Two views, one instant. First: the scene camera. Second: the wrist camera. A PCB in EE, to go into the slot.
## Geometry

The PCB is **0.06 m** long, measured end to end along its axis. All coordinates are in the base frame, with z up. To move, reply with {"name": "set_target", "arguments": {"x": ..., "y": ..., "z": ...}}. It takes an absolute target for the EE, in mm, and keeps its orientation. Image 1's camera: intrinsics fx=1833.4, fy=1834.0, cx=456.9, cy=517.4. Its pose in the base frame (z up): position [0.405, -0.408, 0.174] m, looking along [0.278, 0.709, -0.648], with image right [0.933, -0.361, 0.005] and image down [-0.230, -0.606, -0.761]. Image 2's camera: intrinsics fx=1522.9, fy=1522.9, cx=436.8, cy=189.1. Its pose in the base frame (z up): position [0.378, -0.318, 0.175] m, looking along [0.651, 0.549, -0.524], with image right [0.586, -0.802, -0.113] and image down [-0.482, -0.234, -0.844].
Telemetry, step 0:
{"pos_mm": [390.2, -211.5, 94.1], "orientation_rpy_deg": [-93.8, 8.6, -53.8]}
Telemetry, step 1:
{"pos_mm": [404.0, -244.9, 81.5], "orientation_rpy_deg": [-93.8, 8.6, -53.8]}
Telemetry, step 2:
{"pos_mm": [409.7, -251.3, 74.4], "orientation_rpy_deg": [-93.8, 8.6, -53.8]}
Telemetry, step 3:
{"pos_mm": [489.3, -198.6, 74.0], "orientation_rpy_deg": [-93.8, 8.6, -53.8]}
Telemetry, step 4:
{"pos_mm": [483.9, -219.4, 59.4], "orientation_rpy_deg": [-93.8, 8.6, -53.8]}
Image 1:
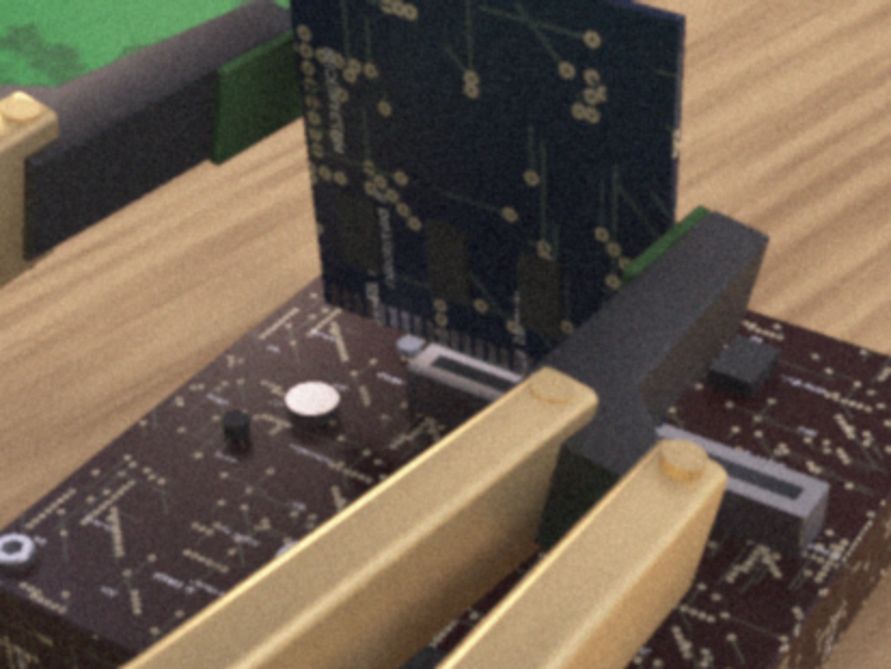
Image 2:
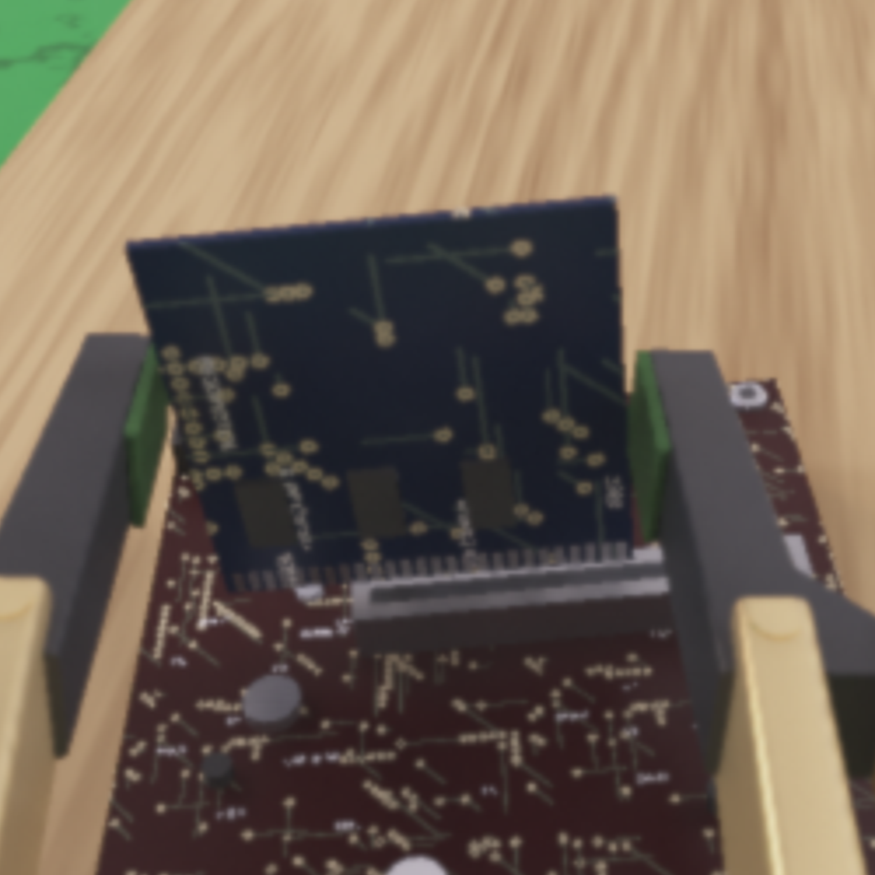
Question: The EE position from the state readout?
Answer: [483.9, -219.4, 59.4]
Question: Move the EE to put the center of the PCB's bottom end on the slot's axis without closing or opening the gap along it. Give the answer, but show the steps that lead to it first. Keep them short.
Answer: Now at [483.9, -219.4, 59.4]
Move by [11.0, -15.8, 0.0]
x: 483.9 + 11.0 = 494.9
y: -219.4 - 15.8 = -235.2
z: 59.4 + 0.0 = 59.4
So: {"name": "set_target", "arguments": {"x": 494.9, "y": -235.2, "z": 59.4}}
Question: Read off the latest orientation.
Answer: [-93.8, 8.6, -53.8]
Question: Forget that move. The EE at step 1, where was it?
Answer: [404.0, -244.9, 81.5]
